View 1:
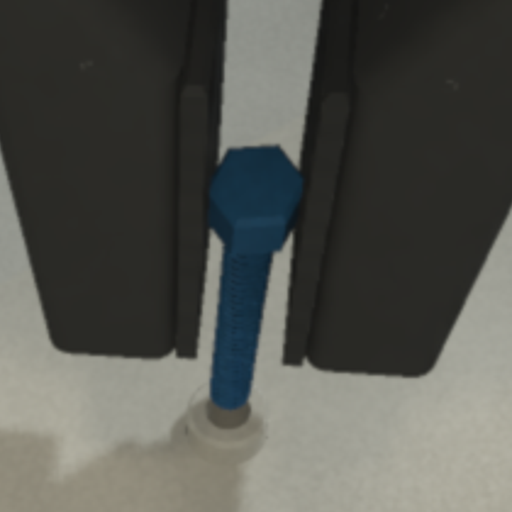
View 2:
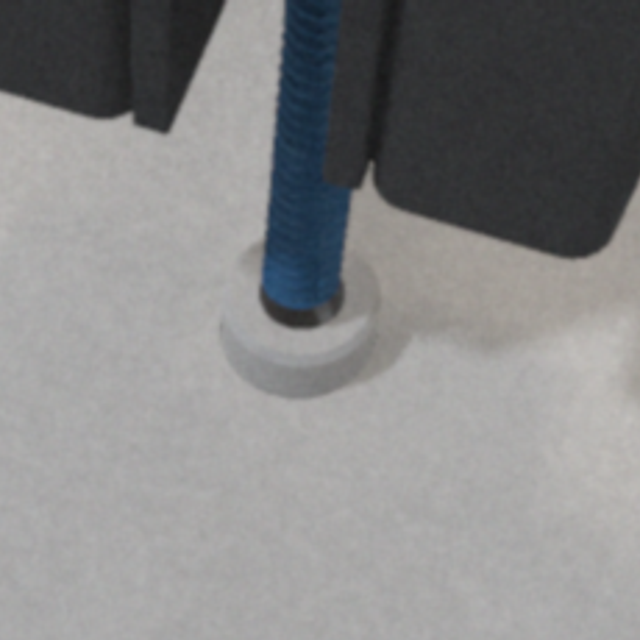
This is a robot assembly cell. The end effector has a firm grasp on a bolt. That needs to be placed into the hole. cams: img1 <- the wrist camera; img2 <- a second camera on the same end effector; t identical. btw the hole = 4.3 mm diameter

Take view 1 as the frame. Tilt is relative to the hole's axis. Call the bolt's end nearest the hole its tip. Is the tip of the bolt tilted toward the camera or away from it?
away

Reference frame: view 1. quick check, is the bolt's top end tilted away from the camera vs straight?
no

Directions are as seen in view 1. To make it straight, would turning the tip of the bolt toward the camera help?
Yes

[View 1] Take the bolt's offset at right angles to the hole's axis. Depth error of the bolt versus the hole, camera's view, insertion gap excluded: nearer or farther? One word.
farther
